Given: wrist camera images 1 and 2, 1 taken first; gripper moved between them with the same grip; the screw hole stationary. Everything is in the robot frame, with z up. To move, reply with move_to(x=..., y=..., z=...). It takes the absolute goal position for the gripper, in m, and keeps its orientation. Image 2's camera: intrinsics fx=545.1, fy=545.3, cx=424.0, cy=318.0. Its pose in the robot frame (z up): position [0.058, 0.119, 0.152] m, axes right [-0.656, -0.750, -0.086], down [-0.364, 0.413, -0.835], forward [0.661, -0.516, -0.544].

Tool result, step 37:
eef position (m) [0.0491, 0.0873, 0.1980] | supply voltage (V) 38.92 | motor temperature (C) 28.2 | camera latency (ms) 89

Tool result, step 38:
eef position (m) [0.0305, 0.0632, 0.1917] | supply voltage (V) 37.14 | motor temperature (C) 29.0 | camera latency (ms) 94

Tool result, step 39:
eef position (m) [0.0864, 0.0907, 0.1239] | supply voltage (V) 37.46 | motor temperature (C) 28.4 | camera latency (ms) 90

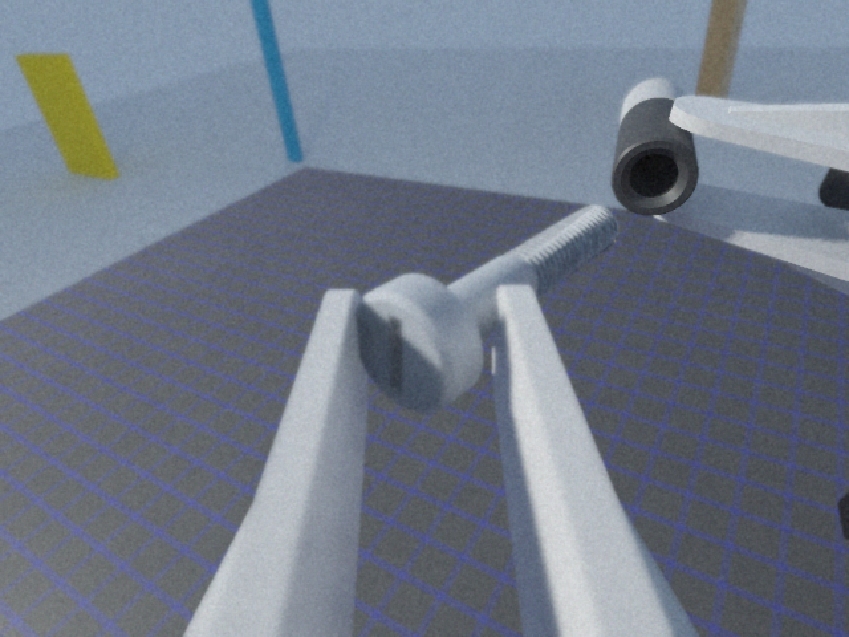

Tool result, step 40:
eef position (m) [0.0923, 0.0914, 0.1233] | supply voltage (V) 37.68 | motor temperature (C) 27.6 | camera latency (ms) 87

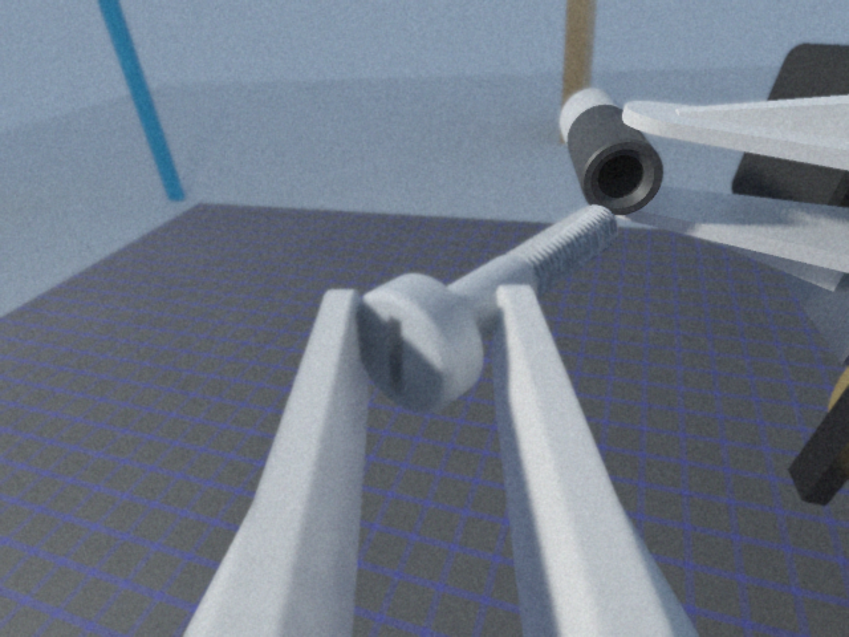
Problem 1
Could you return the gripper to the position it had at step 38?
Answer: move_to(x=0.0305, y=0.0632, z=0.1917)
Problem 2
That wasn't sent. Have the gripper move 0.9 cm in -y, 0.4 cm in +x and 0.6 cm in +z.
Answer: move_to(x=0.0963, y=0.0824, z=0.1293)
